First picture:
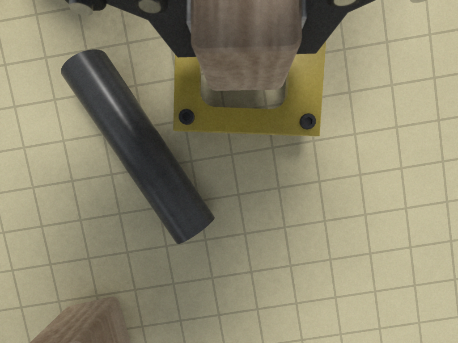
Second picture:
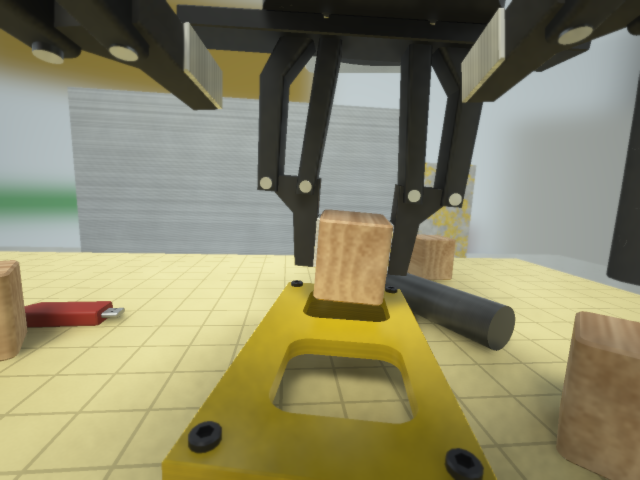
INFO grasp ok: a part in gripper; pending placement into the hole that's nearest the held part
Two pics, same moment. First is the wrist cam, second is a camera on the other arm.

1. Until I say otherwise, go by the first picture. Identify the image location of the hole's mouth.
x=244, y=62
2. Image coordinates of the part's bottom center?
x=245, y=53
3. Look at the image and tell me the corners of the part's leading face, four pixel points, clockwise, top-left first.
x=210, y=19, x=281, y=17, x=281, y=87, x=210, y=89
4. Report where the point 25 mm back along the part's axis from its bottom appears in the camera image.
x=245, y=12
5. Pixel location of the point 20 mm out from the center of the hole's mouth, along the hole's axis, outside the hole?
x=247, y=42
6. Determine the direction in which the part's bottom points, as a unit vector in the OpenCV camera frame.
[0.06, 0.01, 1.00]
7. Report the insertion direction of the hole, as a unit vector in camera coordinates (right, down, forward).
[0.01, -0.08, 1.00]
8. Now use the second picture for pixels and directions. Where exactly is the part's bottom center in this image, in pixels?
x=347, y=289
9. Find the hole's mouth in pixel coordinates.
x=346, y=303
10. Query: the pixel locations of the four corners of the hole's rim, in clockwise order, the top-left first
x=311, y=288, x=382, y=293, x=392, y=323, x=300, y=316
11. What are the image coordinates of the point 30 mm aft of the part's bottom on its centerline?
x=354, y=221
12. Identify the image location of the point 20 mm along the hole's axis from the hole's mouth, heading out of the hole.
x=348, y=259
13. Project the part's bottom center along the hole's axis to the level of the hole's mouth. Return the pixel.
x=346, y=304
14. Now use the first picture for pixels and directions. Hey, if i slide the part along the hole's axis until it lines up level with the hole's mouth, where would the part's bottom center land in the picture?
x=244, y=59
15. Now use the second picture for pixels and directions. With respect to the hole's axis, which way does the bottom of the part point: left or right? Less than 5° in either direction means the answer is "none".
none
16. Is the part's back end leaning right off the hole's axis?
Yes
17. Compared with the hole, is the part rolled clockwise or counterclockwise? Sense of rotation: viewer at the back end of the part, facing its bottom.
Counterclockwise
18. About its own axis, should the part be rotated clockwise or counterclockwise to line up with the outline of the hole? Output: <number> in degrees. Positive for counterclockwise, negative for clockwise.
-2
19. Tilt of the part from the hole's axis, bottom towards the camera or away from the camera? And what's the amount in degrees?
Away, 5°
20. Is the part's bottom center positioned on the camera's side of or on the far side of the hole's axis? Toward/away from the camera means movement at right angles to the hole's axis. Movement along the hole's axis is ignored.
Camera's side
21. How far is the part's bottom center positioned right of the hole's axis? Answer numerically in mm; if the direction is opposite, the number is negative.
0.0
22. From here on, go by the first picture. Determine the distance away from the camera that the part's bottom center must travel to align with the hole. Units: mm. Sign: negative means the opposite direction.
-1.2
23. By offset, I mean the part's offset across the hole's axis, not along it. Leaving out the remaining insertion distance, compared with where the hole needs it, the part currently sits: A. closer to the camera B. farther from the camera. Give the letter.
B
